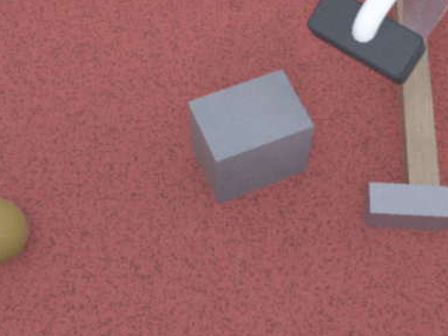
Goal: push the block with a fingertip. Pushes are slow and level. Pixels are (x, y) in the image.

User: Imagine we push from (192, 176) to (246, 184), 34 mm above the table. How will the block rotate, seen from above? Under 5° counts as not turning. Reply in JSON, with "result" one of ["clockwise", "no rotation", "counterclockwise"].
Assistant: {"result": "counterclockwise"}
